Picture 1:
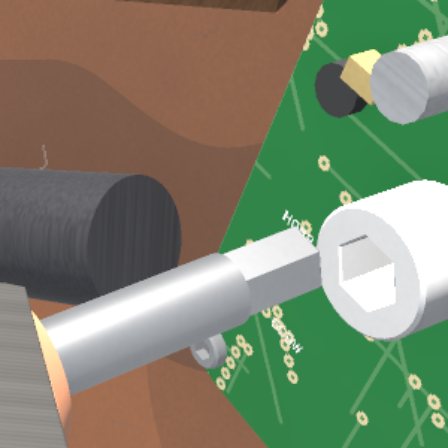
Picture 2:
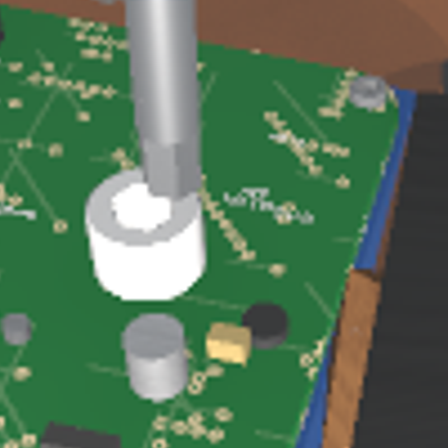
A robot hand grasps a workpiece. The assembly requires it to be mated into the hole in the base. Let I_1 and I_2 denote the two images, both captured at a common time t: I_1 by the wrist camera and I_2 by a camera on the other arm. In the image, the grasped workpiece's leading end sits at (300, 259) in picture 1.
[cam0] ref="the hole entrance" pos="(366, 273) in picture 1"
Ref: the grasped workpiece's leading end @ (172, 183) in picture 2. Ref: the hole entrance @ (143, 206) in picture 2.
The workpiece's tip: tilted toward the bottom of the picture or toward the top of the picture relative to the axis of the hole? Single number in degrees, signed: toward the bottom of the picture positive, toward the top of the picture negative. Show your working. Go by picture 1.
Tip at (300, 259)
30 mm back along its center line: (62, 354)
If it were straight, that would be at (66, 344)
The difference has a component of 8.0 px toward the bottom of the picture
At about 10.46 px/mm, that's 8.0 / 10.46 = 0.8 mm
Its back end leans asin(0.8 / 30) = 2° that way, so its tip points toward the top of the picture
=> -2
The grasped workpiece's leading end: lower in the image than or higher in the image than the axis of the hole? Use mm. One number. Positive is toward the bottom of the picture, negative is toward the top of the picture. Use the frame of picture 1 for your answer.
-3.8
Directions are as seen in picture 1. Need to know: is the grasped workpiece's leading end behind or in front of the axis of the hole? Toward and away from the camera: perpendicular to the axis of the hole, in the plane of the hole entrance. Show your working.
Picture 1: tip at (300, 259), hole at (366, 273)
Picture 2: tip at (172, 183), hole at (143, 206)
Let g be the gap along the axis, d the offset away from picture 1's camera, and s the offset downward in picture 1
s ≈ -3.8 mm
In picture 1 it looks 5.5 mm out along the axis: 0.74 g + 0.67 d + 0.01 s = 5.5
In picture 2 it looks 3.9 mm across the axis (right is positive): 0.82 d - 0.57 s = 3.9
Solving: g = 5.6 mm, d = 2.1 mm
=> Behind
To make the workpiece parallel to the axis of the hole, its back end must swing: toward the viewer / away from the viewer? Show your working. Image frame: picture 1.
If it were straight, the workpiece would be seen about 50° from end-on
It's seen about 53° from end-on
Its back end leans 53 - 50 = 3° away from the viewer, so its tip points toward the viewer
=> Toward
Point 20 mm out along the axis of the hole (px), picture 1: (219, 329)
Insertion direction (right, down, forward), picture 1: [0.87, -0.26, 0.42]
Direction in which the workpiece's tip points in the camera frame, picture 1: [0.88, -0.30, 0.37]
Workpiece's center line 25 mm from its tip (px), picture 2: (161, 23)
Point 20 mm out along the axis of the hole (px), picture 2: (128, 92)
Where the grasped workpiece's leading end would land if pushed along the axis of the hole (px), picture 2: (175, 213)
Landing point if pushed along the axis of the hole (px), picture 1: (338, 245)
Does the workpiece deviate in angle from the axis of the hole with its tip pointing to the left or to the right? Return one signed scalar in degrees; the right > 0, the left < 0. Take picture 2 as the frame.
-2
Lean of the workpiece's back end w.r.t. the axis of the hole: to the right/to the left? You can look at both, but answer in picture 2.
Right
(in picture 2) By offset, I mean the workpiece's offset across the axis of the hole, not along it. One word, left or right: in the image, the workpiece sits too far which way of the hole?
right
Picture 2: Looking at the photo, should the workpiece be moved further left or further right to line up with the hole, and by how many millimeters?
Further left, 4.0 mm
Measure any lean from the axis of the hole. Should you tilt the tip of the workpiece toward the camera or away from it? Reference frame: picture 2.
away
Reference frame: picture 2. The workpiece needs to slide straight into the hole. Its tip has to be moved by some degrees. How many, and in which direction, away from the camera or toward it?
3 degrees, away from the camera.
